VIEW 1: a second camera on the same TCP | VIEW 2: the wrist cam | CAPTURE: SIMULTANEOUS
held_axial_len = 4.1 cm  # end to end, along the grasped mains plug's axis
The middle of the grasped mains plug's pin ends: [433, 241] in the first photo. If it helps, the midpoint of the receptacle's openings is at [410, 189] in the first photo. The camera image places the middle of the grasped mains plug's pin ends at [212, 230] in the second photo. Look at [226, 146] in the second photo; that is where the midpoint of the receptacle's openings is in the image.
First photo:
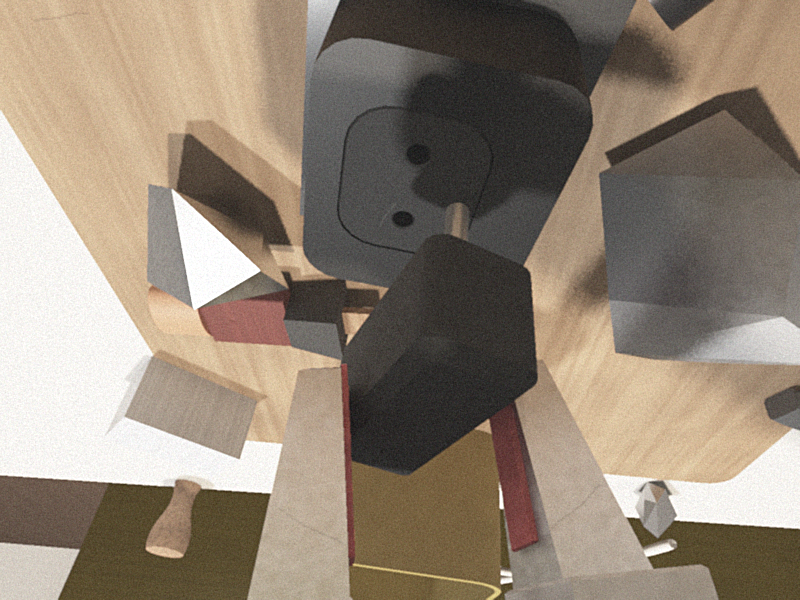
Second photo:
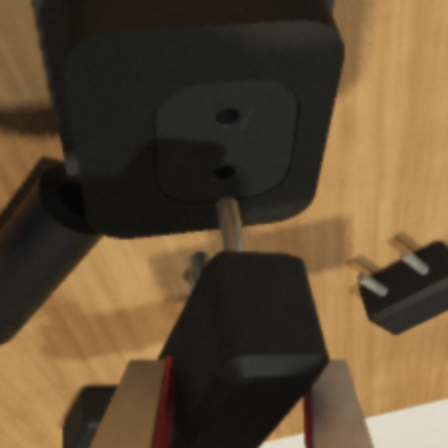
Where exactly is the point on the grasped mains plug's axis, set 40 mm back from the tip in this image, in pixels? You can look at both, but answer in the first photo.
[417, 421]

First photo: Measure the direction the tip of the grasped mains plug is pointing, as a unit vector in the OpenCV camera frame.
[0.10, -0.77, 0.63]

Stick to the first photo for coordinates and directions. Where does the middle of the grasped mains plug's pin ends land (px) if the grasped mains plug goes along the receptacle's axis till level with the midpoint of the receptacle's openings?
[439, 180]

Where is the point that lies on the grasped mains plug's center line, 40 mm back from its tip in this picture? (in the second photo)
[243, 416]

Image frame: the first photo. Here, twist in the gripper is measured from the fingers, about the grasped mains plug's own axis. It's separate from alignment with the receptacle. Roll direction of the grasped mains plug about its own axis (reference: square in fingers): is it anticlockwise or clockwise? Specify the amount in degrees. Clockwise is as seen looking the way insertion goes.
clockwise, 21 degrees

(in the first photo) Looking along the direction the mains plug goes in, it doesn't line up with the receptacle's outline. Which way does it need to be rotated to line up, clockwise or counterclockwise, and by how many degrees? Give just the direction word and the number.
counterclockwise 16

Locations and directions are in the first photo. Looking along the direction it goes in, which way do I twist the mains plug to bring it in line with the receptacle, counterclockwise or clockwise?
Twist it 16° counterclockwise.

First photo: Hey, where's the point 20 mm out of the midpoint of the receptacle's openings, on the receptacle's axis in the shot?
[401, 252]

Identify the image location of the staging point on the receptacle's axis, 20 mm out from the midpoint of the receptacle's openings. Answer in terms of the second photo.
[240, 218]

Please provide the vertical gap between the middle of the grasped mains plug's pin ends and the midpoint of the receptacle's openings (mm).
19.3 mm

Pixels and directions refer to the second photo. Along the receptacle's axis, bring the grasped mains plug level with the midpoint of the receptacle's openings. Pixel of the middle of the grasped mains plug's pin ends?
[200, 161]

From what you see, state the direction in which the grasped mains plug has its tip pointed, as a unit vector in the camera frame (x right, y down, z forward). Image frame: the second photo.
[-0.20, -0.73, 0.66]

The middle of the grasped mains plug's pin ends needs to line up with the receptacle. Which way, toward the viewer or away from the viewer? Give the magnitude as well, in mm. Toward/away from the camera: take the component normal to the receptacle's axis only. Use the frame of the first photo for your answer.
away, 3.5 mm

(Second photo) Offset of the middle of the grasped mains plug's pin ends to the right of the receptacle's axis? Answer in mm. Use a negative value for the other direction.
-6.4

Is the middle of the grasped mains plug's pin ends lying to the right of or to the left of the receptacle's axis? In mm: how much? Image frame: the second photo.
left, 6.4 mm
